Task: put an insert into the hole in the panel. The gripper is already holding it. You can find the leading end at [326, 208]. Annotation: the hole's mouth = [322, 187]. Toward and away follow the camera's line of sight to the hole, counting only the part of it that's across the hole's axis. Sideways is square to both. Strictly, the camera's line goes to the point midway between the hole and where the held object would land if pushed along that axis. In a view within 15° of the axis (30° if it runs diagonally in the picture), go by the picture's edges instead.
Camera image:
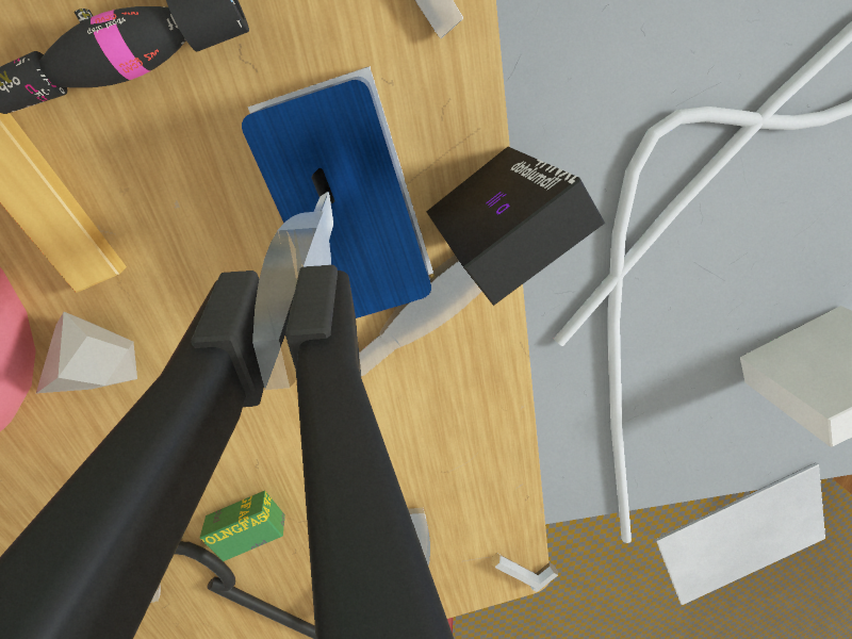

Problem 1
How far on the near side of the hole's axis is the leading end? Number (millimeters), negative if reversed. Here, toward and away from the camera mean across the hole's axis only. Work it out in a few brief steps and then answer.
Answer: Leading end at [326, 208], hole at [322, 187]
Gap along the axis ≈ 6.2 mm
Pushed straight in, it lands at [328, 202]
Its miss has a component of 11.6 px to the far side
Scale that way ≈ 3.31 px/mm
Offset = 11.6 / 3.31 = 3.5 mm
So: -3.5
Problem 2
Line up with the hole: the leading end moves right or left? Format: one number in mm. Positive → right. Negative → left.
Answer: -3.2
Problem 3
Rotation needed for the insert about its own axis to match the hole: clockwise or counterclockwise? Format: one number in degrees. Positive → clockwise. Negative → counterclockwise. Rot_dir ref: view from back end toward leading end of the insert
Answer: -13
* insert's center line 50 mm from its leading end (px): [301, 279]
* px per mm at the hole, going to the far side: 3.3
